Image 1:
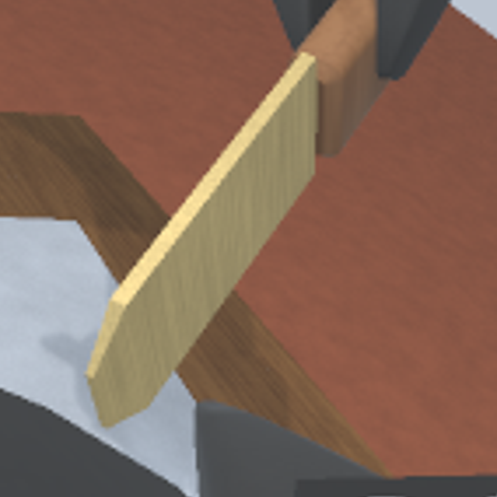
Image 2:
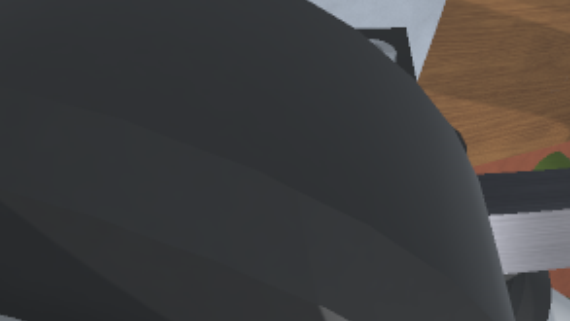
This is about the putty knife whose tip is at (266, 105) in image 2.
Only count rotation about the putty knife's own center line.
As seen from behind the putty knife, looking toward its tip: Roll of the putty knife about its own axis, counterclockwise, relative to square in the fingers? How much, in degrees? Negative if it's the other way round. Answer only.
+20
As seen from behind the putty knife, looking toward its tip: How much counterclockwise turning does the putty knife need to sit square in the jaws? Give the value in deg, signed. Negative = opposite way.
-20
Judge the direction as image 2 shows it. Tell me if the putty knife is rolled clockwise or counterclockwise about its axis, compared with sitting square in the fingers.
counterclockwise
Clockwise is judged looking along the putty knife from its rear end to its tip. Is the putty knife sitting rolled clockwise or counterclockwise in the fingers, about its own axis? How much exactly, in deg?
counterclockwise, 20°
